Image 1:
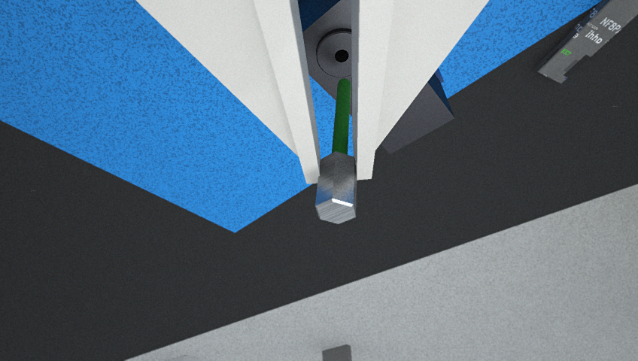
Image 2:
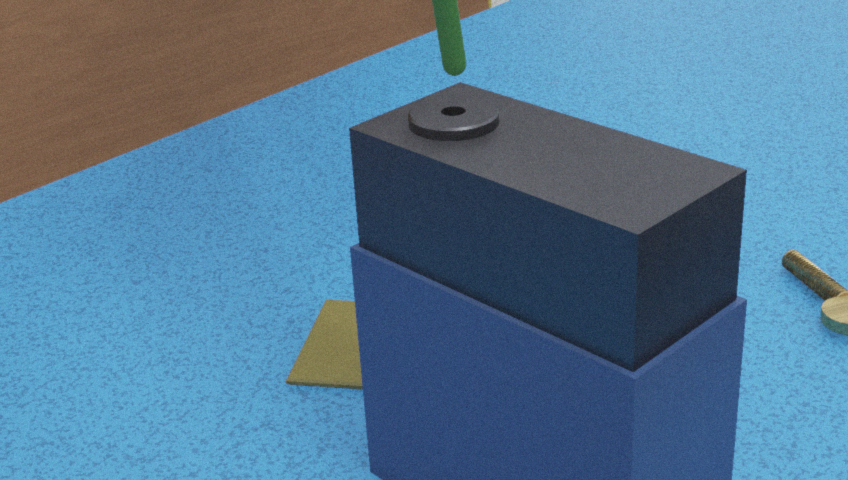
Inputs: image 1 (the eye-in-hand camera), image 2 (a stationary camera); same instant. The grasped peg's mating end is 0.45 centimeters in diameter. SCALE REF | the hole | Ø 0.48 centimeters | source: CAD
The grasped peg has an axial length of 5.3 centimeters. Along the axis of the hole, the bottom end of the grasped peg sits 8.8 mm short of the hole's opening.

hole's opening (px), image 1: (341,56)
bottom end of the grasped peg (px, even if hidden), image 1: (344,81)
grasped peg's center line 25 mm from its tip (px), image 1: (340,133)
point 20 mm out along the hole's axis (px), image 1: (346,91)
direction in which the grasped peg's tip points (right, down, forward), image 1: [0.08, -0.77, 0.63]
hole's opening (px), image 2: (453,111)
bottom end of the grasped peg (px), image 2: (456,74)
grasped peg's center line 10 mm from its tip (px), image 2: (448,23)
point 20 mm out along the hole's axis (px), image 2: (448,9)
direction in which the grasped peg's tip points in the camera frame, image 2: [0.16, 0.86, 0.49]
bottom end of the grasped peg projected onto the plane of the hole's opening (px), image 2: (458,119)
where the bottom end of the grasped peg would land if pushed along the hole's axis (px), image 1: (342,66)
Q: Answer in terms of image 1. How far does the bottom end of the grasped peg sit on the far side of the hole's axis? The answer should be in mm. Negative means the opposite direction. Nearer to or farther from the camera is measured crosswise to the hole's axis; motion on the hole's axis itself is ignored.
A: 4.1
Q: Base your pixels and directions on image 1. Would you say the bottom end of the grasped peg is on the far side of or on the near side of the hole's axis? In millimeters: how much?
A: 4.1 mm to the far side
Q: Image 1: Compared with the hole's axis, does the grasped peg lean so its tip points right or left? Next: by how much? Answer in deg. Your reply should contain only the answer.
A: 6.4 degrees right
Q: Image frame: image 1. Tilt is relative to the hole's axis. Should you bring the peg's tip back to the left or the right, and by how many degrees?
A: The left, 6.4°
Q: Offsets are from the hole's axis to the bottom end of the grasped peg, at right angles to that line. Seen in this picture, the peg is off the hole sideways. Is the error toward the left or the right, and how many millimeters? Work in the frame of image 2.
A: Toward the right, 0.8 mm
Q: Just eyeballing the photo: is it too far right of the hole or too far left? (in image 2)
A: It's too far right.
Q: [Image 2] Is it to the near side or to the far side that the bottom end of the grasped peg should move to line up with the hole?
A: far side
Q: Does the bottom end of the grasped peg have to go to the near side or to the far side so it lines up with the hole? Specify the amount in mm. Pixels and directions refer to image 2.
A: 4.0 mm to the far side
